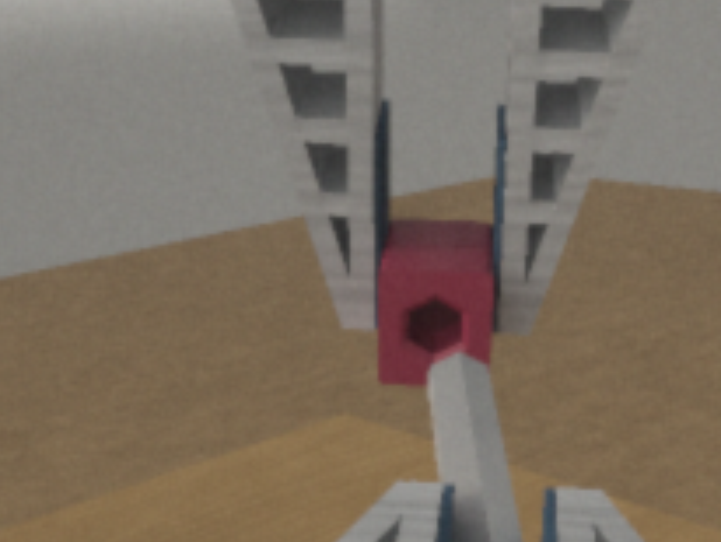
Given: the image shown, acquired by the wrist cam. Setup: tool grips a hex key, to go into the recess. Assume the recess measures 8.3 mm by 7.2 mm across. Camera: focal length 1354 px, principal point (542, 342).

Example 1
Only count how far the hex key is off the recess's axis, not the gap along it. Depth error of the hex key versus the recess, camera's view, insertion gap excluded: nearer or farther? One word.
nearer
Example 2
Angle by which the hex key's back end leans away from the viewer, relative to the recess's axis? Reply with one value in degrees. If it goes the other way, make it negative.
6
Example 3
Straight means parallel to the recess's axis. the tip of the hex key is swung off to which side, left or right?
left
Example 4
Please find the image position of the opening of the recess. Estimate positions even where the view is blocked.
(434, 329)
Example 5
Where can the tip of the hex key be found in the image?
(457, 378)
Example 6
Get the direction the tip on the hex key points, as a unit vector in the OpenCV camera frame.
[-0.13, -0.48, 0.87]
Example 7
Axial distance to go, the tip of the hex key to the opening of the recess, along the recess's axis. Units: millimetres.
21.6 mm
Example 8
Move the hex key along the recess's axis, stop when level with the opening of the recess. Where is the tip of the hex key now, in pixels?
(460, 314)
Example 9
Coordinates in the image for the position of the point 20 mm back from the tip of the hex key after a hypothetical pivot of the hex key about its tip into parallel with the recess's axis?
(454, 454)
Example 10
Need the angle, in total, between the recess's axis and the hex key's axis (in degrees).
8
